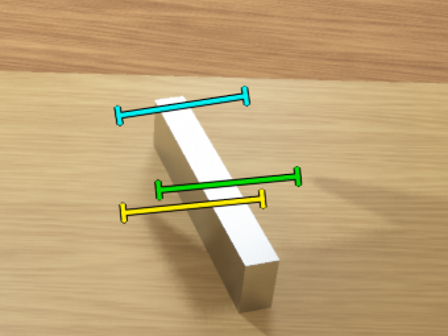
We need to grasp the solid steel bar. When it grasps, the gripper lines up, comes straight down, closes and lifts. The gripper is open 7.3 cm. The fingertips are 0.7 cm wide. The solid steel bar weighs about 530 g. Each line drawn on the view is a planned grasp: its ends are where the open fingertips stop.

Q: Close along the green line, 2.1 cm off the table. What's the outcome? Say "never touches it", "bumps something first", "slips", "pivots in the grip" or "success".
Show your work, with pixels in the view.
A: Open fingertips: (158, 190) and (297, 176)
Way in: clear.
The fingers overlap it by 0.9 cm from their tips.
Width at the pads: 1.8 cm
Once gripped, the pads press on it head-on.
Weight: about 530 g
Center of mass: (208, 195), 0.1 cm horizontally from the middle of where it's gripped
The pads can hold that.
Answer: success
